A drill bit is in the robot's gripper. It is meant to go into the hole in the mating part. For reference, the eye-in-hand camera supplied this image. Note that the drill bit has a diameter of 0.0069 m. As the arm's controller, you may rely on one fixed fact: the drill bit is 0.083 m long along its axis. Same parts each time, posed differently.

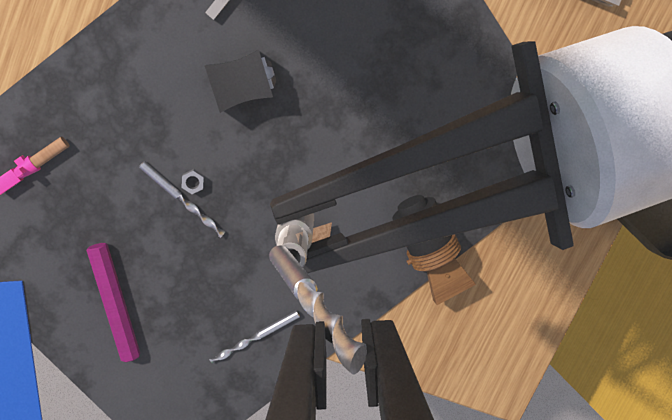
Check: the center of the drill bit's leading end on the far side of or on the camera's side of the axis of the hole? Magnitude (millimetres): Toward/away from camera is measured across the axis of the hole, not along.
Camera's side, 0.8 mm
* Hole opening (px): (290, 258)
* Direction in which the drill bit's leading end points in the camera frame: [-0.29, -0.21, 0.93]
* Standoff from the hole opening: 0.9 mm

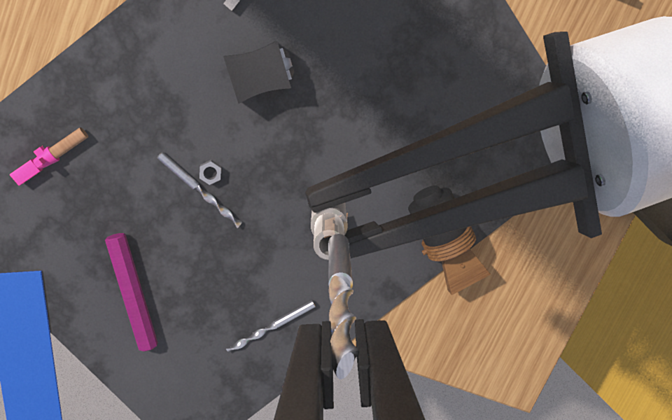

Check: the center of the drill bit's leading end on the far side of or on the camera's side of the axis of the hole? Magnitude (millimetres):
Camera's side, 1.8 mm
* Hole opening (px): (329, 245)
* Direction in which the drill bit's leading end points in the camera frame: [-0.01, -0.27, 0.96]
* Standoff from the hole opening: 2.8 mm

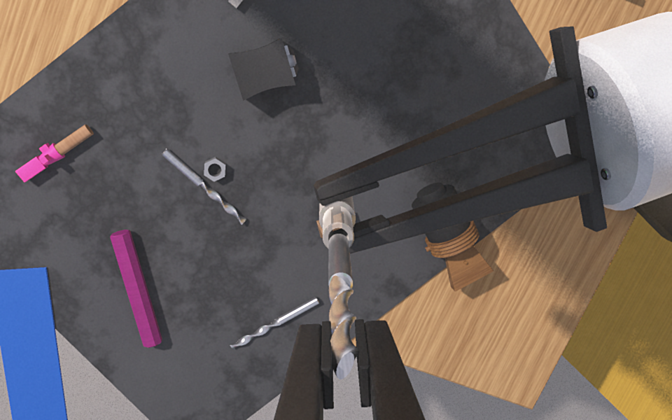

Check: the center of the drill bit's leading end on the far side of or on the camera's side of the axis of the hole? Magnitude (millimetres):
0.0 mm
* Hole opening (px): (338, 237)
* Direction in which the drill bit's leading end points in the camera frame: [-0.01, -0.27, 0.96]
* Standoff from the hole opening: 5.6 mm

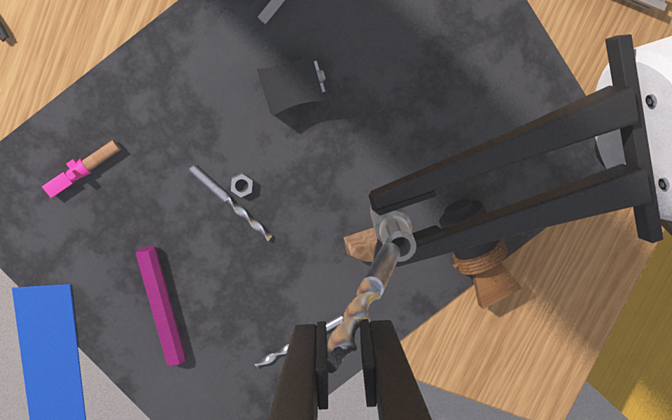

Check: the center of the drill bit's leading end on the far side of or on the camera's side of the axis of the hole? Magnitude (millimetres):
Far side, 0.2 mm
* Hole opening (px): (400, 246)
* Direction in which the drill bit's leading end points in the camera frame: [0.22, -0.22, 0.95]
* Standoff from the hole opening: 1.3 mm

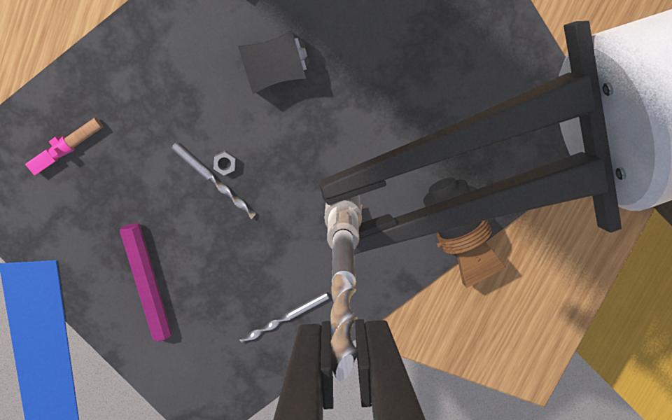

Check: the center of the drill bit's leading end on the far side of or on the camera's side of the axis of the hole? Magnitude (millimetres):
0.0 mm
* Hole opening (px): (343, 238)
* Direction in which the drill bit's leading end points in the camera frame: [0.01, -0.29, 0.96]
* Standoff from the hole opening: 0.6 mm

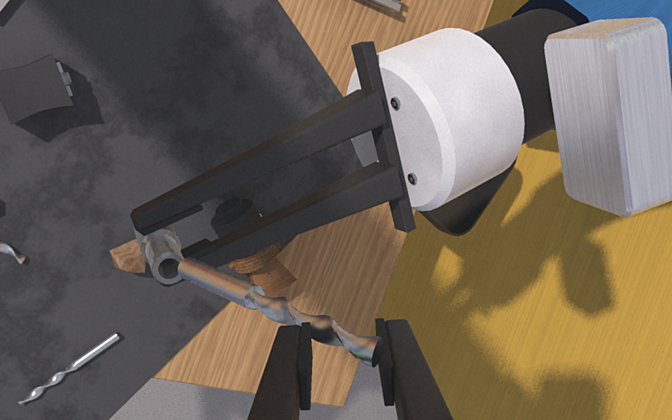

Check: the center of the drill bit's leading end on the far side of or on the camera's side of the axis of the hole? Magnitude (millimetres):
Camera's side, 0.4 mm
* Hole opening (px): (169, 268)
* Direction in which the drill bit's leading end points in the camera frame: [-0.68, -0.16, 0.72]
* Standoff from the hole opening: 6.6 mm

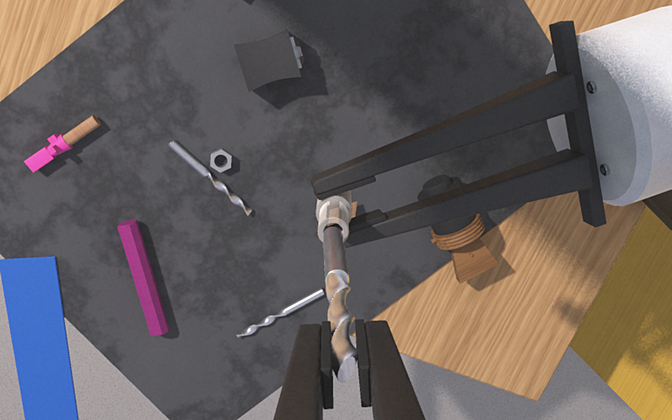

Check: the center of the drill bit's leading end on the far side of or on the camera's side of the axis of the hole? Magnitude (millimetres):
Camera's side, 1.4 mm
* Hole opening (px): (333, 232)
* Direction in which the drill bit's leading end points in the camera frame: [-0.04, -0.31, 0.95]
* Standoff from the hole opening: 7.6 mm

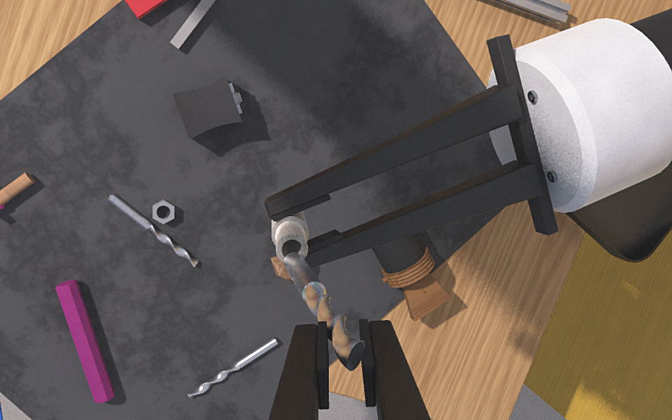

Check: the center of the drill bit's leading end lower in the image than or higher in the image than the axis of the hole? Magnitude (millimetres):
Lower, 4.0 mm
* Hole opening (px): (292, 249)
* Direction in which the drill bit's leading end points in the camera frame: [-0.22, -0.17, 0.96]

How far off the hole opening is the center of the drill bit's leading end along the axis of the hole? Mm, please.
Unclear when looking along the axis: roughly 0 to 7 mm. A look from the side would help.
